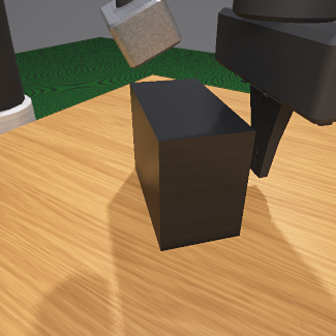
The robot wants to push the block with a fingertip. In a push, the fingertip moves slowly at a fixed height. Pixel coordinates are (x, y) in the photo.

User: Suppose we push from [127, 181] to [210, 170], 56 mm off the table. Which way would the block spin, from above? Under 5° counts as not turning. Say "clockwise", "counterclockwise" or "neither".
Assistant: counterclockwise

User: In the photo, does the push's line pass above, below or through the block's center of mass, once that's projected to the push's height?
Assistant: Below it

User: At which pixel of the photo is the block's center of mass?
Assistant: [180, 153]

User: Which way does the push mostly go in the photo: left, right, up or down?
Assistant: right
